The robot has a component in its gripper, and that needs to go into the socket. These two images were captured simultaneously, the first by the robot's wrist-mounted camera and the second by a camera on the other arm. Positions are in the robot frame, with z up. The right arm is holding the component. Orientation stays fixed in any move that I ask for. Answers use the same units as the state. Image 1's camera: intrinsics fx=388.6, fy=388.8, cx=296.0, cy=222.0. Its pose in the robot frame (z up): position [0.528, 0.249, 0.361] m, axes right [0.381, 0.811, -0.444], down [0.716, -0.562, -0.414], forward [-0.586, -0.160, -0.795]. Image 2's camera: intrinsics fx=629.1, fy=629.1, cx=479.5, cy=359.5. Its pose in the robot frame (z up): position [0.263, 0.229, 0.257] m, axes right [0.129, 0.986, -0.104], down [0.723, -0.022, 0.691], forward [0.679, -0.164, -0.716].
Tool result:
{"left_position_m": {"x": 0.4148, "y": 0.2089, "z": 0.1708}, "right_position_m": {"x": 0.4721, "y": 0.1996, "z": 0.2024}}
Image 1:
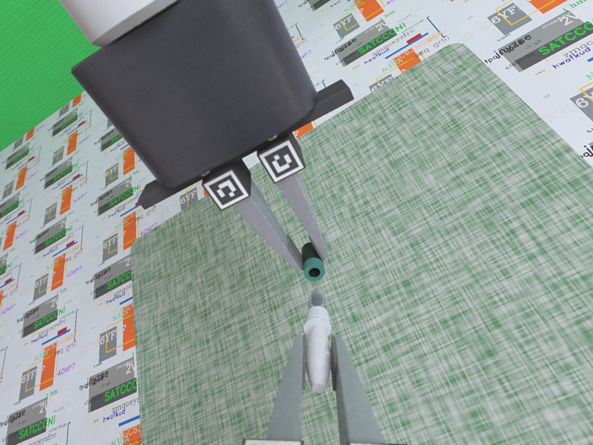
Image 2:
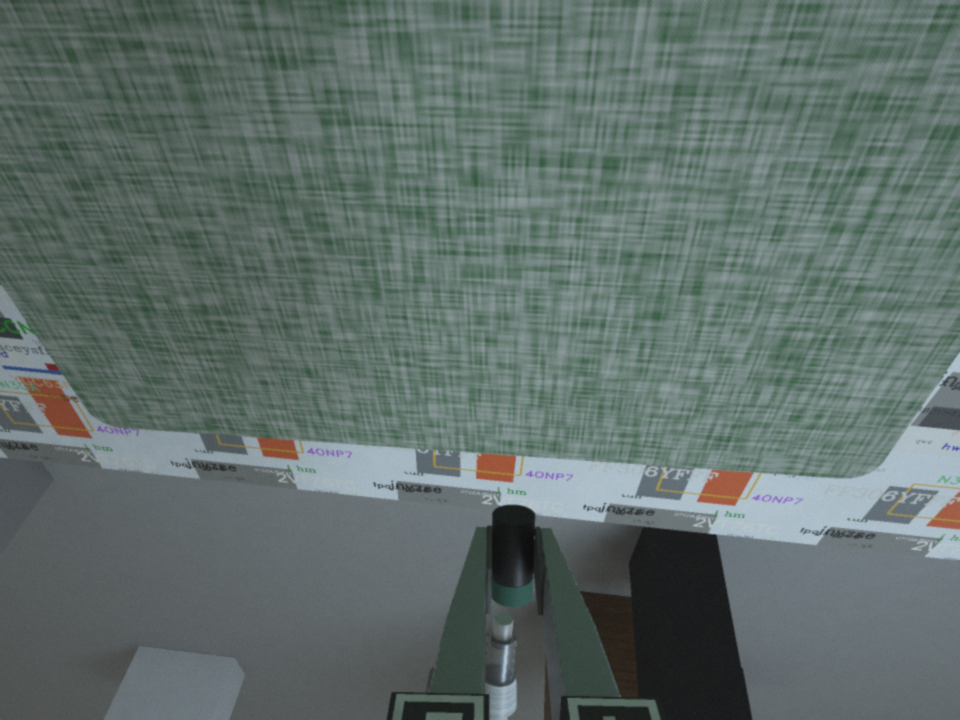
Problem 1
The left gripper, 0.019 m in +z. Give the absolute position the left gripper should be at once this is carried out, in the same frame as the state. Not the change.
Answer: {"x": 0.4148, "y": 0.2089, "z": 0.1898}

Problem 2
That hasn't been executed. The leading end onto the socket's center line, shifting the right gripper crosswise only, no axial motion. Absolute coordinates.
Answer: {"x": 0.4701, "y": 0.2021, "z": 0.2062}
